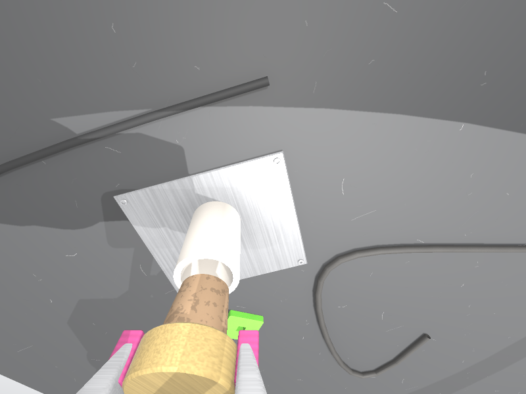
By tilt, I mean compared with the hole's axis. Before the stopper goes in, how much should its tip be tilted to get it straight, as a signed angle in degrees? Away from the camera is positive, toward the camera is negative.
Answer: +3°
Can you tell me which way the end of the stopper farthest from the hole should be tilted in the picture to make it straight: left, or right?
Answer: Right
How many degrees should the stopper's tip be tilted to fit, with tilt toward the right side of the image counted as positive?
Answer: -4°
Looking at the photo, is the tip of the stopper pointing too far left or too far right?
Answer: It's pointing too far right.
